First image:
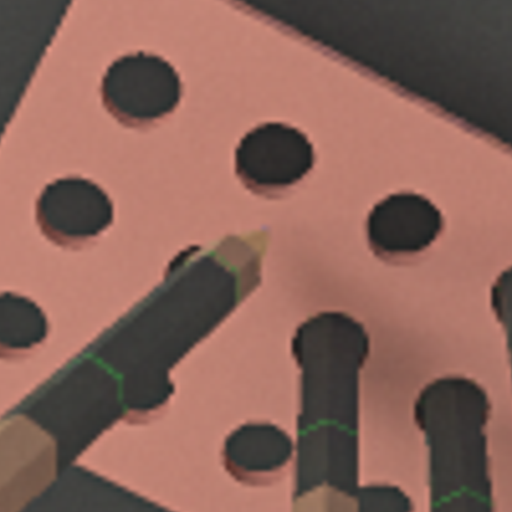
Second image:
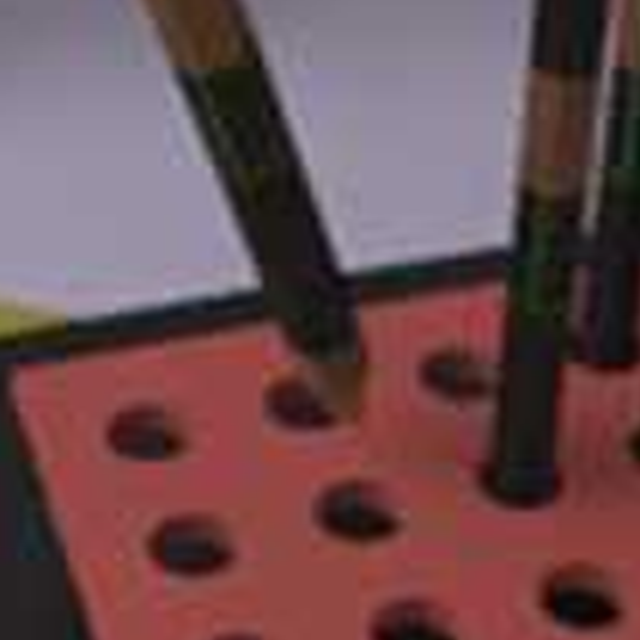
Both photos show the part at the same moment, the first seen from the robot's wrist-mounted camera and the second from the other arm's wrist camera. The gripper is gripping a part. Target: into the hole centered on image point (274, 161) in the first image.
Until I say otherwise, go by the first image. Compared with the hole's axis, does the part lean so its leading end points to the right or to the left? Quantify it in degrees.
Right, 20 deg
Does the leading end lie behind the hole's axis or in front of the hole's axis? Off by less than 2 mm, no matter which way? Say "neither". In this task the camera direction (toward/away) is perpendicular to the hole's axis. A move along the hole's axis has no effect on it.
Behind
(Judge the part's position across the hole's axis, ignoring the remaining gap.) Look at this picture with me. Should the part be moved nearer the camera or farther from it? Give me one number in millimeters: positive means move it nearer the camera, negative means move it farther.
+11.0 mm
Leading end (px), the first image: (269, 230)
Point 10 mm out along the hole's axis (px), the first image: (272, 185)
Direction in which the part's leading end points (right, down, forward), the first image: [0.57, -0.28, 0.77]
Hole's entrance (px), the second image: (307, 402)
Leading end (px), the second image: (360, 432)
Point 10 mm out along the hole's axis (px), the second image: (309, 348)
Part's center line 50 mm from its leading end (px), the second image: (272, 202)
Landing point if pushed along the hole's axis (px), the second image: (360, 441)
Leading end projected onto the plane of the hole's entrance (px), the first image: (269, 226)
